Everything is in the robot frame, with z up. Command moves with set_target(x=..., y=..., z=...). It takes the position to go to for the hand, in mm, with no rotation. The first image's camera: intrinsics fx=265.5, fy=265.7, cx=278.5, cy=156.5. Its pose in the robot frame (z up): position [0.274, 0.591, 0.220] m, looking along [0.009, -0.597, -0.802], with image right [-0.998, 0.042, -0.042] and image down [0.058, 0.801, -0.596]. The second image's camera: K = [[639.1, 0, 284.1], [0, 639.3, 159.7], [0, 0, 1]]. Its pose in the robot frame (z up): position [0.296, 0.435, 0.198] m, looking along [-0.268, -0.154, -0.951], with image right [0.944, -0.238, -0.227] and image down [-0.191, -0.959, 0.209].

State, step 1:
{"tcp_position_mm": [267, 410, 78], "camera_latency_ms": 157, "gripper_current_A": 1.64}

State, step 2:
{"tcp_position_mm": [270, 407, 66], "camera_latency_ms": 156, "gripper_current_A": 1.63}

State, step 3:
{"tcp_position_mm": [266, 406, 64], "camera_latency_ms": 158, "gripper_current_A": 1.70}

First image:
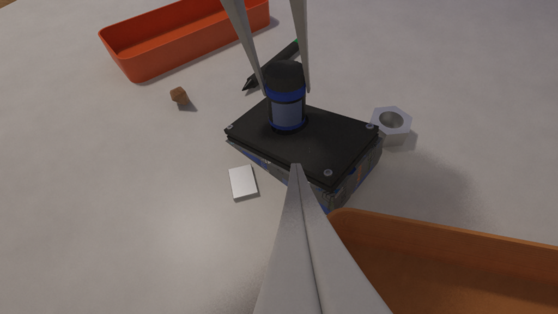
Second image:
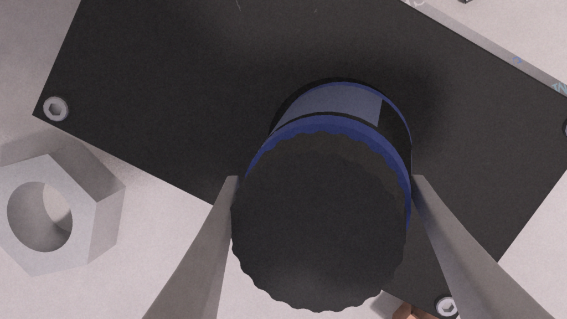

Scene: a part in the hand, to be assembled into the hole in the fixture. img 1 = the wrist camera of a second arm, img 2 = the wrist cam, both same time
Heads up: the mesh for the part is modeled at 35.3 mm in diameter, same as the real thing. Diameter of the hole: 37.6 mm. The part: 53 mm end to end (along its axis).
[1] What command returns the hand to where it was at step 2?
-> set_target(x=270, y=407, z=66)
